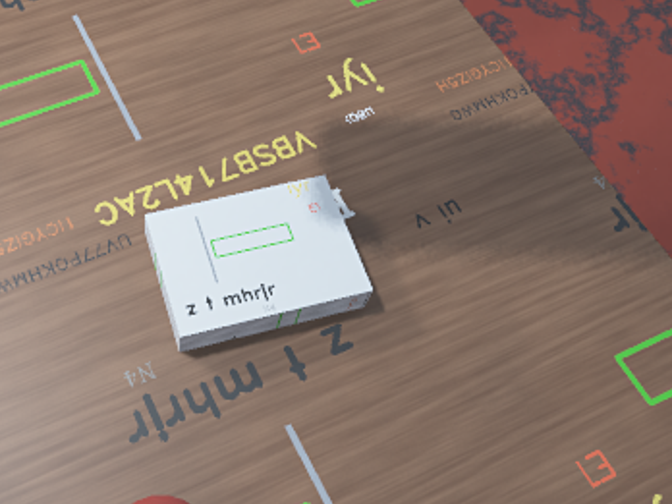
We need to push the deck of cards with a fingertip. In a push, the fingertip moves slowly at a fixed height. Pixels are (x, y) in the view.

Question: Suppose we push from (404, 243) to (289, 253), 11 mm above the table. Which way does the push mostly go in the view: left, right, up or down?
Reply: left

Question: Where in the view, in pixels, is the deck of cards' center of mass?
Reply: (254, 260)

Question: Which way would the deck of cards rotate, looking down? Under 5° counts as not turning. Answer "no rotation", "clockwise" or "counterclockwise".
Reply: no rotation
